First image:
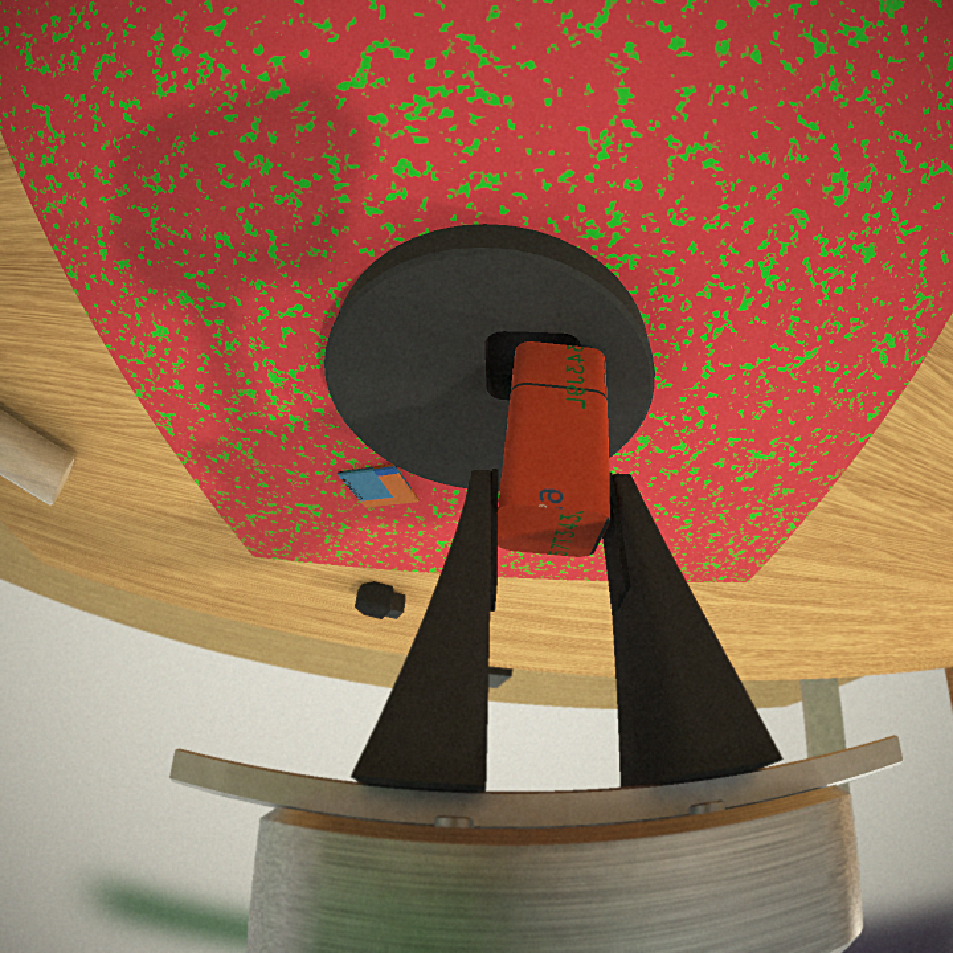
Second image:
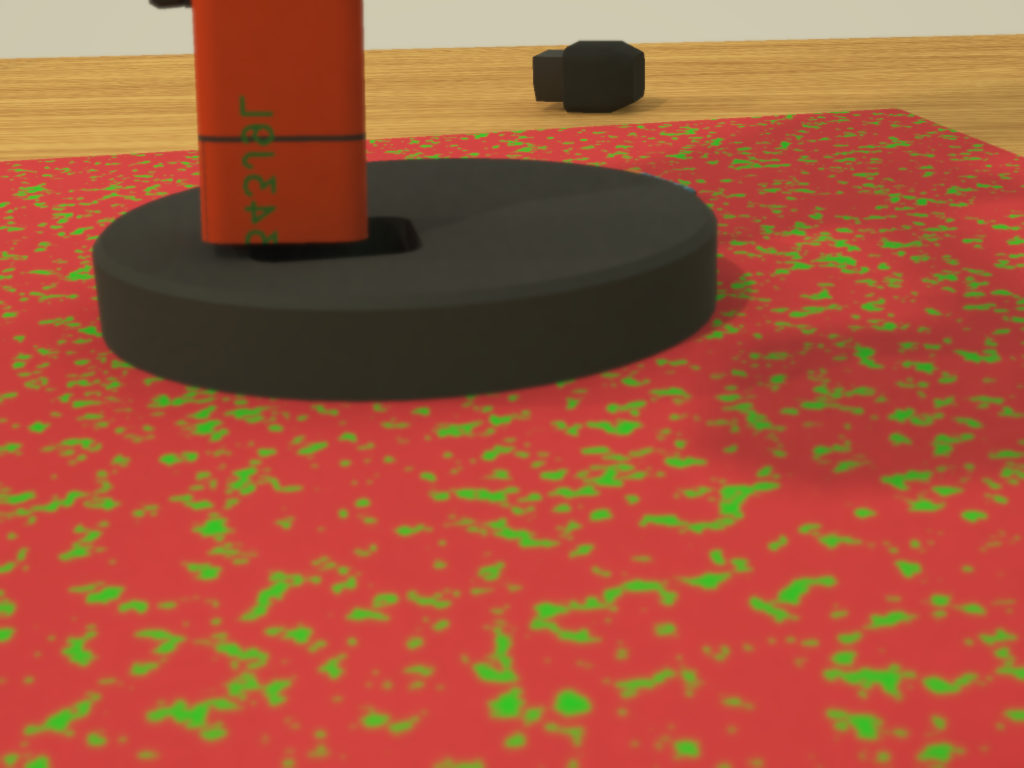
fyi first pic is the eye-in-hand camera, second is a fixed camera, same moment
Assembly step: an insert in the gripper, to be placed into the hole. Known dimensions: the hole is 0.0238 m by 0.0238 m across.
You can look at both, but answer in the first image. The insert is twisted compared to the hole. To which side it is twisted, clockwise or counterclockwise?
Clockwise

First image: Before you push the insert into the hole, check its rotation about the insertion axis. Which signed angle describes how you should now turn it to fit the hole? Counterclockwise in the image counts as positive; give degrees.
+2°

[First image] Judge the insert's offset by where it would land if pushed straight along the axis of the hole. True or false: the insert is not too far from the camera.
False

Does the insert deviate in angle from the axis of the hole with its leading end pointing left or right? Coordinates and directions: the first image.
Right

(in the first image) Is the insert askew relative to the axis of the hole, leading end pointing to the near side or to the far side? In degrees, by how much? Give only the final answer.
Near side, 4°

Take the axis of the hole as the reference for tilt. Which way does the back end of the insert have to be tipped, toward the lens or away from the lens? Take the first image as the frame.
Toward the lens
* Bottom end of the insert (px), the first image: (556, 375)
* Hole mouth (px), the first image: (532, 368)
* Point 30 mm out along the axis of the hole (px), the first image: (531, 460)
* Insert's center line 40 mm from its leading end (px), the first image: (550, 515)
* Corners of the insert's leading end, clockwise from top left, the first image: (515, 340), (607, 349), (592, 407), (511, 399)
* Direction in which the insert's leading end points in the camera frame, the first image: [0.12, -0.85, 0.52]
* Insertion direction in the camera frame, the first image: [0.08, -0.81, 0.58]
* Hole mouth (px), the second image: (332, 238)
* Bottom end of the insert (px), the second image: (286, 230)
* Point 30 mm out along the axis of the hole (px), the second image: (317, 21)
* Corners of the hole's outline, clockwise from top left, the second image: (246, 225), (407, 214), (427, 252), (249, 265)
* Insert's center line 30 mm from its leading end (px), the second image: (279, 10)
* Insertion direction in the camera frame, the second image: [0.03, 0.95, 0.33]
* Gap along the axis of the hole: 1 mm
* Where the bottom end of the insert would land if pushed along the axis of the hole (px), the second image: (286, 240)
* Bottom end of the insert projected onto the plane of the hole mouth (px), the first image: (556, 372)

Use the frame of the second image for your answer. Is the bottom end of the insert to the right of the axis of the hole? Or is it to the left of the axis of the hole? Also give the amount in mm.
Left, 6 mm
